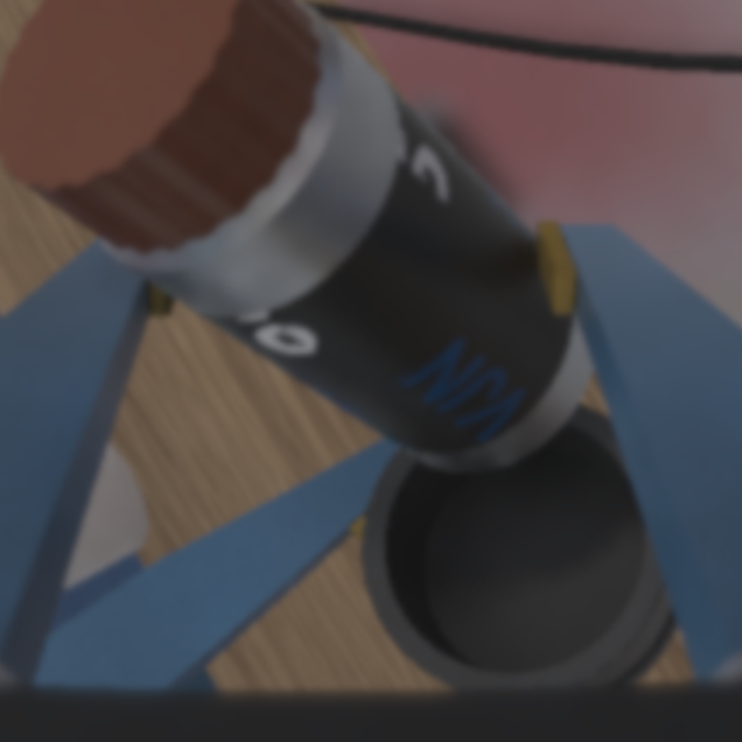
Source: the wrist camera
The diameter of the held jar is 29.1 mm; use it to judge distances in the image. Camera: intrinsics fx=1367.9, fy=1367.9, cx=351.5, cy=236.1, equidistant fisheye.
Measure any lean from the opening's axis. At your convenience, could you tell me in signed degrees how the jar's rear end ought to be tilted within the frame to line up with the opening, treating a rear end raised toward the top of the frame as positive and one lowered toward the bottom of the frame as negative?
-8.6°
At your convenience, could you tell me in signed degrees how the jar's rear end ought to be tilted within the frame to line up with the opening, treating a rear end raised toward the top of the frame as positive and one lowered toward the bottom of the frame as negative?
-8.6°
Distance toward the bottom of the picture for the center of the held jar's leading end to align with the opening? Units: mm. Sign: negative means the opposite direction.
20.5
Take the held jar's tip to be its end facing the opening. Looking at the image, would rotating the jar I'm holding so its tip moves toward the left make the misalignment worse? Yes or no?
No
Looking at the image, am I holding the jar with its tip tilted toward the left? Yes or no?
No
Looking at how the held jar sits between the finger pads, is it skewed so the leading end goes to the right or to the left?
Right
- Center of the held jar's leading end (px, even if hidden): [493, 364]
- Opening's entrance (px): [513, 541]
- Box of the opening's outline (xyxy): [385, 414, 644, 672]
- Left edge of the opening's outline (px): [384, 548]
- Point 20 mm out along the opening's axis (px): [485, 515]
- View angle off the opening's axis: 12.1 deg
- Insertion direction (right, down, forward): [0.26, 0.36, 0.90]
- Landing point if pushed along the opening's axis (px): [505, 382]
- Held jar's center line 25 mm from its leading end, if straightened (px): [453, 299]
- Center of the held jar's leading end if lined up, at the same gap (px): [501, 530]
